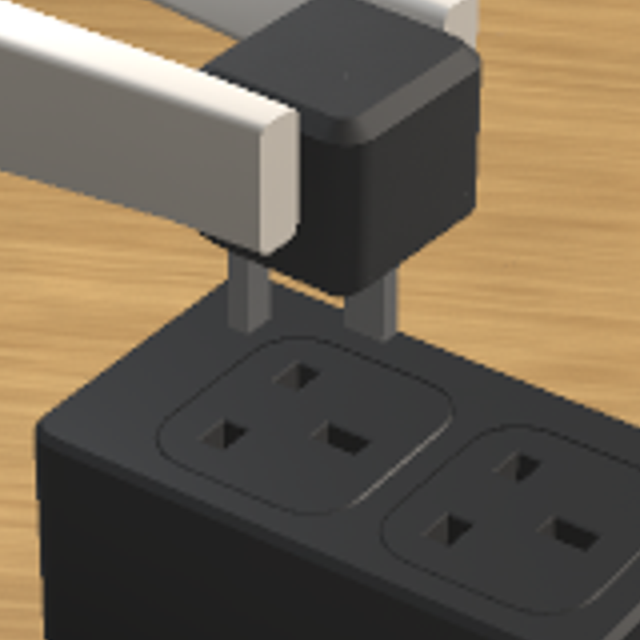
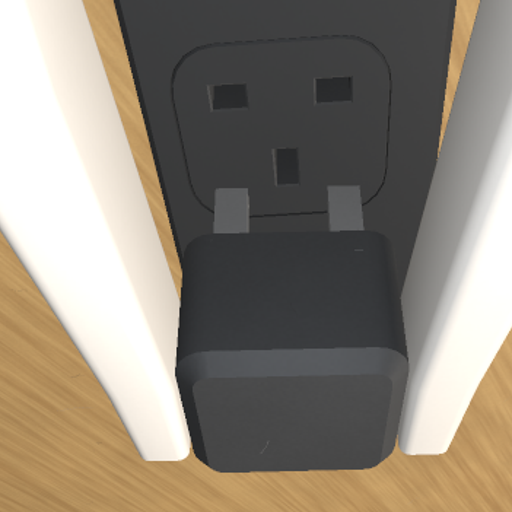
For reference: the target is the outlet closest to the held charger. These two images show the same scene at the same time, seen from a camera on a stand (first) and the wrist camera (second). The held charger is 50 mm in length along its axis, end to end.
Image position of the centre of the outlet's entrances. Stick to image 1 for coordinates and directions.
[305, 423]
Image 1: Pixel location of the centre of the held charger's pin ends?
[334, 316]
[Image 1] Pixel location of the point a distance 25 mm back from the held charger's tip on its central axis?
[336, 188]
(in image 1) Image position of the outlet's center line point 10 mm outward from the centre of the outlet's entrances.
[306, 375]
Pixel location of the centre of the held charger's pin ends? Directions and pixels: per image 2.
[288, 233]
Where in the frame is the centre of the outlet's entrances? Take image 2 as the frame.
[284, 137]
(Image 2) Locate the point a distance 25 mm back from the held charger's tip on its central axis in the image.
[291, 322]
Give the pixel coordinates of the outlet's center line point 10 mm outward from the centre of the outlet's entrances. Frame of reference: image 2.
[284, 166]
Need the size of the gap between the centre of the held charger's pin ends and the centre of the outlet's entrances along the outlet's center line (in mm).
24.2
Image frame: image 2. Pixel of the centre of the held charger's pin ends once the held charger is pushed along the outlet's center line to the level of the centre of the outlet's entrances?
[286, 159]
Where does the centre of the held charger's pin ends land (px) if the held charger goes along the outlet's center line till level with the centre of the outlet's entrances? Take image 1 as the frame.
[333, 433]
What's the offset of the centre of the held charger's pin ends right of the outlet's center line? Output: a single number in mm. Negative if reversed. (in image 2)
0.5
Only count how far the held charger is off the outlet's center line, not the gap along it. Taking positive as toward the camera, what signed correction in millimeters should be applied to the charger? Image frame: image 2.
+5.5 mm
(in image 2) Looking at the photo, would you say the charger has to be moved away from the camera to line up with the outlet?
No
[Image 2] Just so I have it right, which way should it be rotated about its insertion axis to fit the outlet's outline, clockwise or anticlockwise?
Anticlockwise
